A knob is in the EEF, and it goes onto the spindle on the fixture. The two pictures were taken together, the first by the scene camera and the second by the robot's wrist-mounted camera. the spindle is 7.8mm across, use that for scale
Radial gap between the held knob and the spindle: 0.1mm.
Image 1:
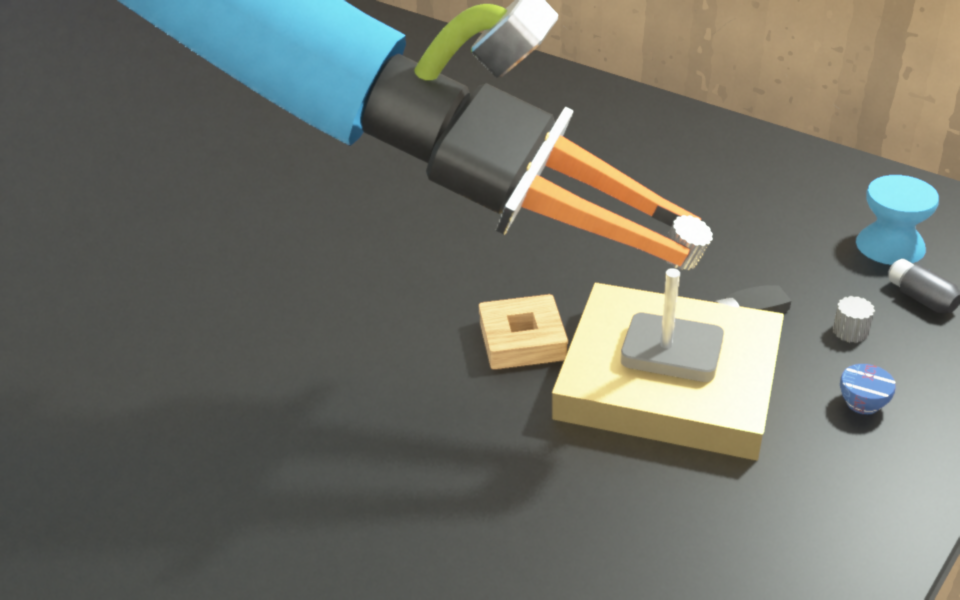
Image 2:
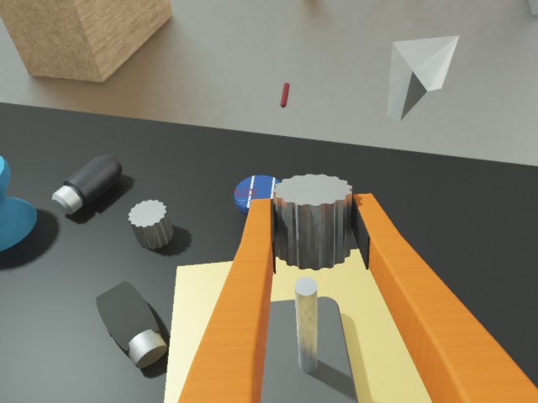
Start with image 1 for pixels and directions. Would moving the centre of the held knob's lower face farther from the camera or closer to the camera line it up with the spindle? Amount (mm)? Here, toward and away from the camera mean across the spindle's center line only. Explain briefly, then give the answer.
Image 1: bottom at [678, 255], spindle at [673, 272]
Image 2: bottom at [313, 249], spindle at [305, 285]
Let g be the gap along the axis, d the offset away from image 1's camera, and s the offset to the right in image 1
s ≈ 2.2 mm
In image 1 it looks 10.6 mm out along the axis: 0.8 g + 0.6 d = 10.6
In image 2 it looks 2.6 mm across the axis (right is positive): -0.98 d - 0.22 s = 2.6
Solving: g = 15.6 mm, d = -3.1 mm
=> 3.1 mm farther
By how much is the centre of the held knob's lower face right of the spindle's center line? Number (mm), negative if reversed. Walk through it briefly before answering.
Bottom at [678, 255], spindle at [673, 272]
Gap along the axis ≈ 15.6 mm
Pushed straight on, it lands at [676, 276]
Its miss has a component of 3.8 px right
Scale that way ≈ 1.69 px/mm
Offset = 3.8 / 1.69 = 2.2 mm
=> 2.2
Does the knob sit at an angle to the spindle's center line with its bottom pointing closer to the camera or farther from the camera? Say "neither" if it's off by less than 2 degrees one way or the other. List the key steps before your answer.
Bottom at [678, 255]
20 mm back along its center line: [692, 231]
If it were straight, that would be at [681, 227]
The difference has a component of 1.5 px closer to the camera
At about 0.98 px/mm, that's 1.5 / 0.98 = 1.5 mm
Its tail end leans asin(1.5 / 20) = 4° that way, so its bottom points farther from the camera
=> Farther
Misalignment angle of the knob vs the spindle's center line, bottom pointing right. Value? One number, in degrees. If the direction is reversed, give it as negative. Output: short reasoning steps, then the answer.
Bottom at [678, 255]
20 mm back along its center line: [692, 231]
If it were straight, that would be at [681, 227]
The difference has a component of 11.5 px right
At about 1.76 px/mm, that's 11.5 / 1.76 = 6.5 mm
Its tail end leans asin(6.5 / 20) = 19° that way, so its bottom points left
=> -19
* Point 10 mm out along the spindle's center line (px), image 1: [674, 259]
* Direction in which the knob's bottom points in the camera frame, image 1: [-0.27, 0.66, 0.70]
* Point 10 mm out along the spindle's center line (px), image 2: [305, 267]
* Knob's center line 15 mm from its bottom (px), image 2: [312, 207]
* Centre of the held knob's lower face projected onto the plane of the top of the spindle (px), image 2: [313, 278]
